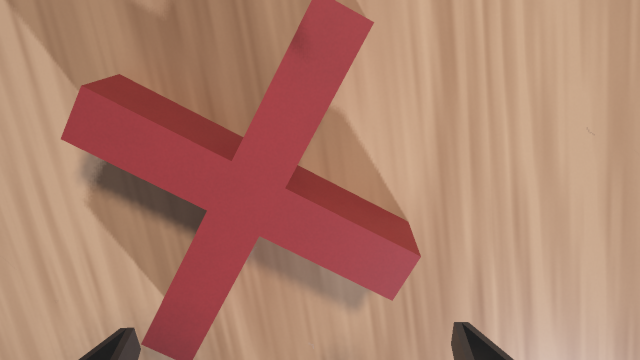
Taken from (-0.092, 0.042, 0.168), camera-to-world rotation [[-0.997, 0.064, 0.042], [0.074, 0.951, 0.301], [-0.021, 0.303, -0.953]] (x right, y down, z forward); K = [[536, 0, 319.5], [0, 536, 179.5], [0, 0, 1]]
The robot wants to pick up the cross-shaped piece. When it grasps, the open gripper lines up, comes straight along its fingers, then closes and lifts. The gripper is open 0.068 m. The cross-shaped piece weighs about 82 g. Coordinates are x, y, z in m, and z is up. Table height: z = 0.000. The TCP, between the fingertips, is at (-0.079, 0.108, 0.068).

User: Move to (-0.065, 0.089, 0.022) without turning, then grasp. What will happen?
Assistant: It's held firmly, and lifts cleanly.
